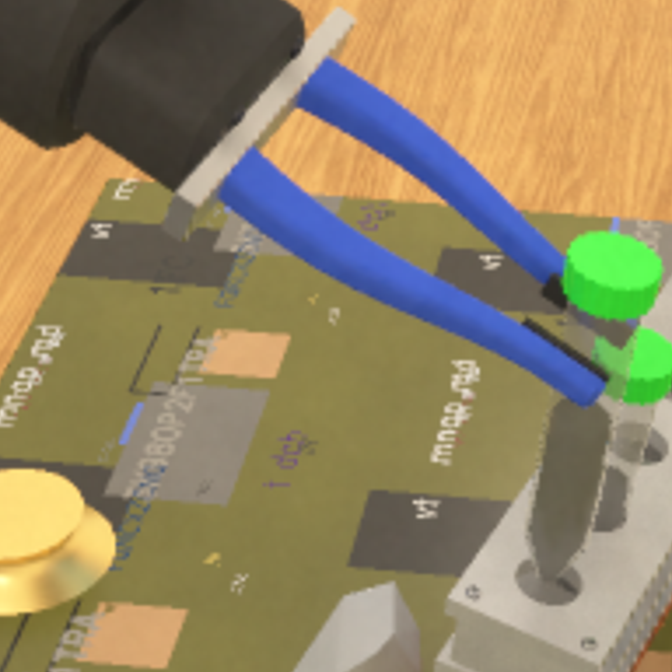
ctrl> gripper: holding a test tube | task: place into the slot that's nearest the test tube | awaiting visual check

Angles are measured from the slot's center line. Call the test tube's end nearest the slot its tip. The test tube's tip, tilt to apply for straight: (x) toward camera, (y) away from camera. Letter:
y
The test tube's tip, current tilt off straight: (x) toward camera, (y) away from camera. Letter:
x
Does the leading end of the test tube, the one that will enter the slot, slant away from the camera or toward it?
toward
